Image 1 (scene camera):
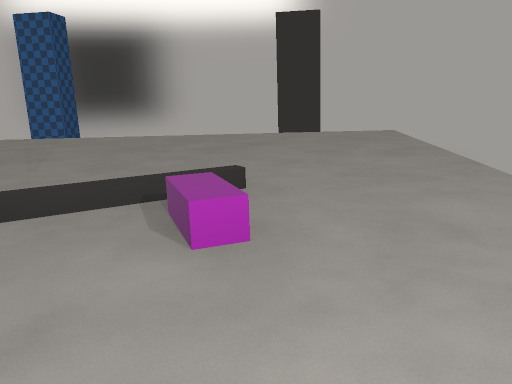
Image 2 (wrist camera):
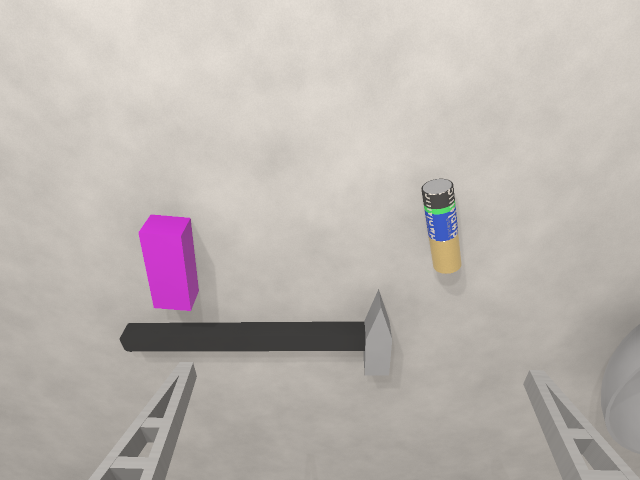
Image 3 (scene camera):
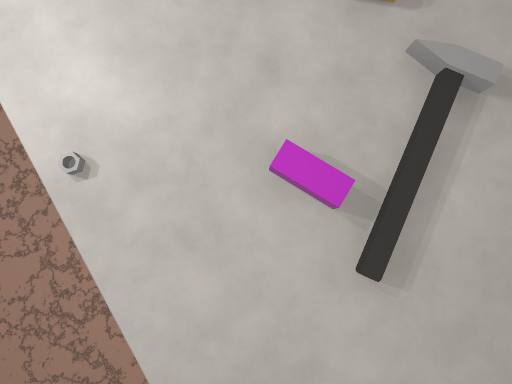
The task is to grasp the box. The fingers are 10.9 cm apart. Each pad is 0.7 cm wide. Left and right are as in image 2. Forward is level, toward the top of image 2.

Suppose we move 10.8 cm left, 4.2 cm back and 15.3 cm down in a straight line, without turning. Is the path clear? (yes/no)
yes
